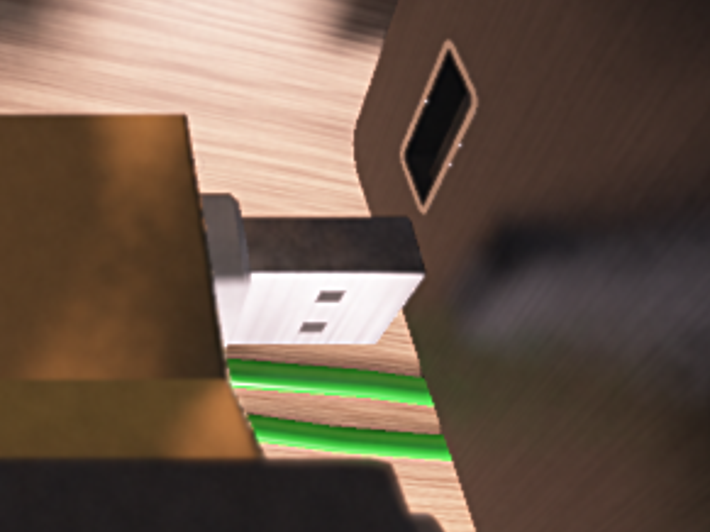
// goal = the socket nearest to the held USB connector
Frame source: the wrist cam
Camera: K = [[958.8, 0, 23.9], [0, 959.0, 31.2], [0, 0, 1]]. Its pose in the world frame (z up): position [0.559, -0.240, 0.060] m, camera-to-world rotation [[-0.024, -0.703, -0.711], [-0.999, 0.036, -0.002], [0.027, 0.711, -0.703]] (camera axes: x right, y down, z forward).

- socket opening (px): [435, 130]
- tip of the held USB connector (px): [393, 282]
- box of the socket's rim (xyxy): [402, 45, 475, 209]
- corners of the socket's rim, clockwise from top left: [449, 45], [475, 100], [423, 209], [402, 155]
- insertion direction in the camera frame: [1.00, -0.04, 0.00]
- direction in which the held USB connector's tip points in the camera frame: [1.00, 0.00, 0.00]
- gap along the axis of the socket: 3.1 mm
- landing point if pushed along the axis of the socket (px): [435, 281]
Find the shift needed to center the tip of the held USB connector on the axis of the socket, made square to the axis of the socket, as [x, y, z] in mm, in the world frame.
[8.4, 0.0, -7.2]
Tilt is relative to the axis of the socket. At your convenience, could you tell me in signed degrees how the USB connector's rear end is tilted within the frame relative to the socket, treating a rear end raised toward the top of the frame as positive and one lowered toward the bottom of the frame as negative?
+2°
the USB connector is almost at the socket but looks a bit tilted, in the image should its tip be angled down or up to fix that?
its tip should be angled up.
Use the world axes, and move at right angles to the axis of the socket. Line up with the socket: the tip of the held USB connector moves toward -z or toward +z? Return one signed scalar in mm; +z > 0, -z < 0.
-7.2
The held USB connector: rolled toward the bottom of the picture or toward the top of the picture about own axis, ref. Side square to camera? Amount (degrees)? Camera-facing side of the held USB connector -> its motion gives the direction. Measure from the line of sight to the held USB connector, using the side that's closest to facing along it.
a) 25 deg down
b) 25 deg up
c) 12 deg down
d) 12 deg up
b
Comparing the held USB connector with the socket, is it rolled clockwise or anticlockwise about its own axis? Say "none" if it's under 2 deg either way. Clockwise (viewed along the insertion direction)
clockwise
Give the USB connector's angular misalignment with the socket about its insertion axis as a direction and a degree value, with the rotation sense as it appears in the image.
clockwise 5 deg
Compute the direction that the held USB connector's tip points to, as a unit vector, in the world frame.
[-0.02, -1.00, 0.03]
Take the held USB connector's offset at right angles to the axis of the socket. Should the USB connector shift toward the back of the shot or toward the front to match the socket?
Toward the front
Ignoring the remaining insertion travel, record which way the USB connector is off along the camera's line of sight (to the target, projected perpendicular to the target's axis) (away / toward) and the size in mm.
Away, 3.0 mm
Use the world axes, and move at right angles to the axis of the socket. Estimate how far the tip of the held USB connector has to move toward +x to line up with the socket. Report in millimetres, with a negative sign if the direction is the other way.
8.4
